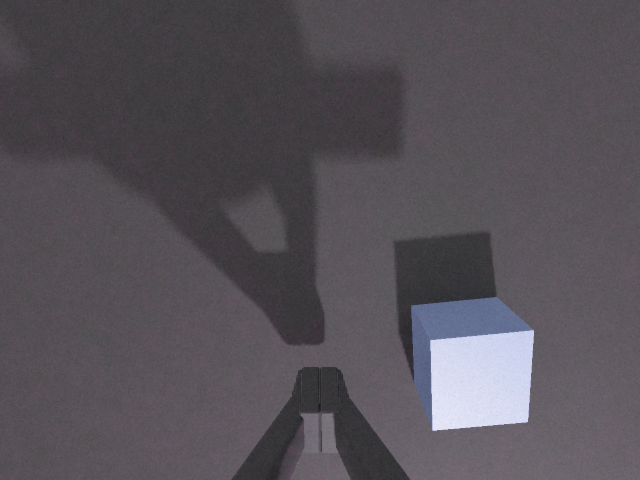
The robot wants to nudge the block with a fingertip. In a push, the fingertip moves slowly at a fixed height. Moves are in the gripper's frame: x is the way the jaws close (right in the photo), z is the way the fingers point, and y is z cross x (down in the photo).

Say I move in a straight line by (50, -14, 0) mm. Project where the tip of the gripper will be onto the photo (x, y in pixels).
(435, 357)

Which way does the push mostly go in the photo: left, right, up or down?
right

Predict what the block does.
It slides, and turns clockwise by about 5° (seen from above).
